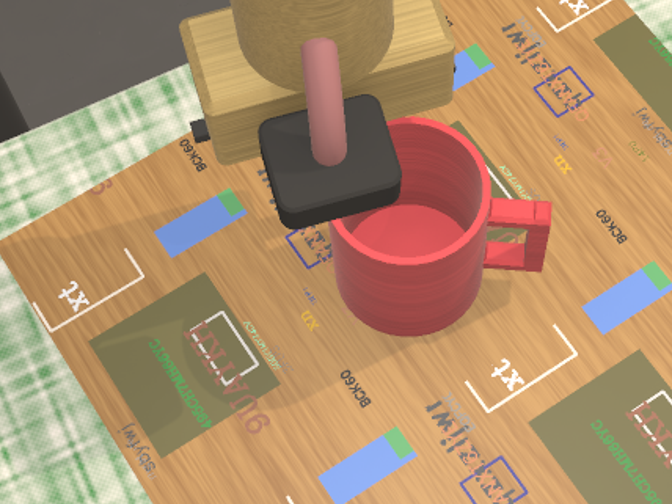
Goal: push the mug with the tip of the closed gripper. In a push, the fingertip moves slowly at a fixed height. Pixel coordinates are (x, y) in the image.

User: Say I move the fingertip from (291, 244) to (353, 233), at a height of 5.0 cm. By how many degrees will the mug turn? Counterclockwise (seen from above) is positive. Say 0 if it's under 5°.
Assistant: 0
